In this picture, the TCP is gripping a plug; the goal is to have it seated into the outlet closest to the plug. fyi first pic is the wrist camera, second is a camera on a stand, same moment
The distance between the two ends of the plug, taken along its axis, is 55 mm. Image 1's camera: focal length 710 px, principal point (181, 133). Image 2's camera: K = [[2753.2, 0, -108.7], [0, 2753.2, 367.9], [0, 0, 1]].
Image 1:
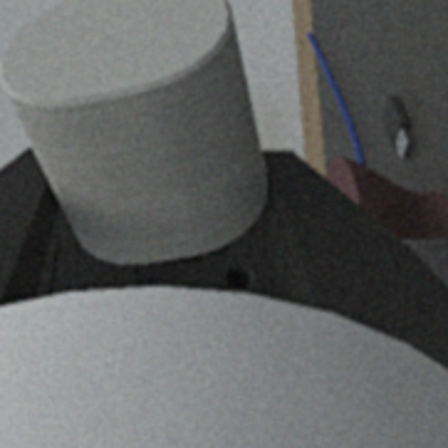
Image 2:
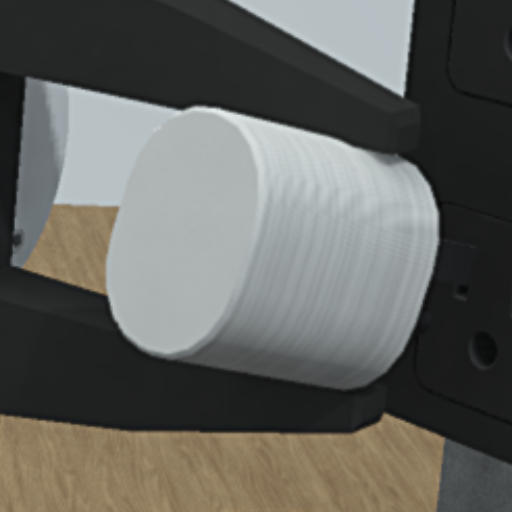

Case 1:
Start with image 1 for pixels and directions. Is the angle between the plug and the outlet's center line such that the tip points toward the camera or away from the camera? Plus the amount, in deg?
away, 3°
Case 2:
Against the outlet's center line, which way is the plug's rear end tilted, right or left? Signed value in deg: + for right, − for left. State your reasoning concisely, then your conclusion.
Tip at (189, 253)
50 mm back along its center line: (121, 58)
If it were straight, that would be at (200, 45)
The difference has a component of 77.2 px left
At about 6.17 px/mm, that's 77.2 / 6.17 = 12.5 mm
Its rear end leans asin(12.5 / 50) = 14° that way, so its tip points right
=> -14
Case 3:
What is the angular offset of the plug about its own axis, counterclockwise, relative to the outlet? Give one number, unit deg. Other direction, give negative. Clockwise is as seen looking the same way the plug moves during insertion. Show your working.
Across its tip, its midline runs from (150, 259) to (228, 247)
Matched to the outlet, that would run from (150, 260) to (228, 246)
So it's rolled about 1° clockwise
=> -1
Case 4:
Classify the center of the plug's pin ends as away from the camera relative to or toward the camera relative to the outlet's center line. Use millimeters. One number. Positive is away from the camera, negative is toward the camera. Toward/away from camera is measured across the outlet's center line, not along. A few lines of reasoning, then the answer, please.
Image 1: tip at (189, 253), outlet at (212, 277)
Image 2: tip at (433, 286), outlet at (486, 315)
Let g be the gap along the axis, d the offset away from image 1's camera, and s the offset to the right in image 1
s ≈ -5.2 mm
In image 1 it looks 4.4 mm out along the axis: 0.64 g + 0.76 d + 0.02 s = 4.4
In image 2 it looks 7.4 mm out along the axis: 0.71 g - 0.63 d + 0.33 s = 7.4
Solving: g = 10.4 mm, d = -2.8 mm
=> -2.8
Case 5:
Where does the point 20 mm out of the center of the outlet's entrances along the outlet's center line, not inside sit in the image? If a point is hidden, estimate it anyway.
(218, 212)
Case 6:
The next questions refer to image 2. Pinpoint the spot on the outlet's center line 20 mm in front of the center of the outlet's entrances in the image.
(396, 329)
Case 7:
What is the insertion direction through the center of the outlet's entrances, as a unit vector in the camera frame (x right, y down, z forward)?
[0.83, -0.12, 0.54]
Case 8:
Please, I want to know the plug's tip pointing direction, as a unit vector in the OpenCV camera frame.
[0.80, 0.13, 0.58]
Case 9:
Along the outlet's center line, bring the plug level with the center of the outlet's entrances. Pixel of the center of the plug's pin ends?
(480, 279)
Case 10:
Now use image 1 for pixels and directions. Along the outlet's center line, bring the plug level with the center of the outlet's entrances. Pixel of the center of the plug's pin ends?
(187, 286)
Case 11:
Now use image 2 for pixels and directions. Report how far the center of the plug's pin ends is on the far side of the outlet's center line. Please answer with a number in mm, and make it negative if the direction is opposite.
0.1
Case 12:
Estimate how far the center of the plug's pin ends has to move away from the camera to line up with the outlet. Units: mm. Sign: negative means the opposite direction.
-0.1
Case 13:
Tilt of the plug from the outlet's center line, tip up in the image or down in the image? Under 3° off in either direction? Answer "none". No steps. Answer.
down
